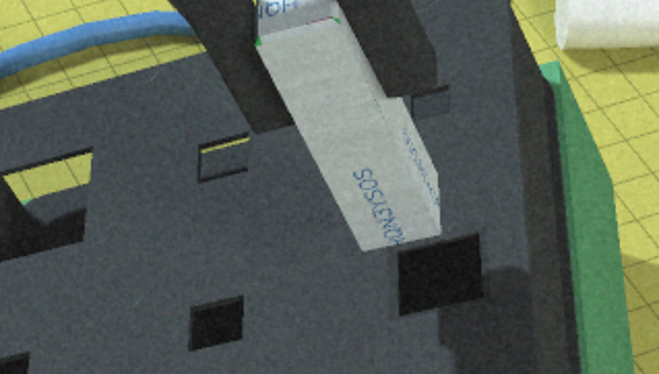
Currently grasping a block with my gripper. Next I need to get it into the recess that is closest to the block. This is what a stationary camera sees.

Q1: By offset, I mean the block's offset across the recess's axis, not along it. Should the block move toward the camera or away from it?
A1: away
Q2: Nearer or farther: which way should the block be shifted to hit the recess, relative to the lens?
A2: Farther
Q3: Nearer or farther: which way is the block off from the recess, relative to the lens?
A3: Nearer
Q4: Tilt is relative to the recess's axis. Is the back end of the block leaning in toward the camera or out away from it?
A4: toward
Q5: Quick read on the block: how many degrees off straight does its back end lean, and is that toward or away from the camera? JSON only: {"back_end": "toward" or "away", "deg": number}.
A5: {"back_end": "toward", "deg": 2}
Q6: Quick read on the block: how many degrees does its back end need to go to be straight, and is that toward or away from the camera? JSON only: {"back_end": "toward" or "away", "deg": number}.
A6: {"back_end": "away", "deg": 2}
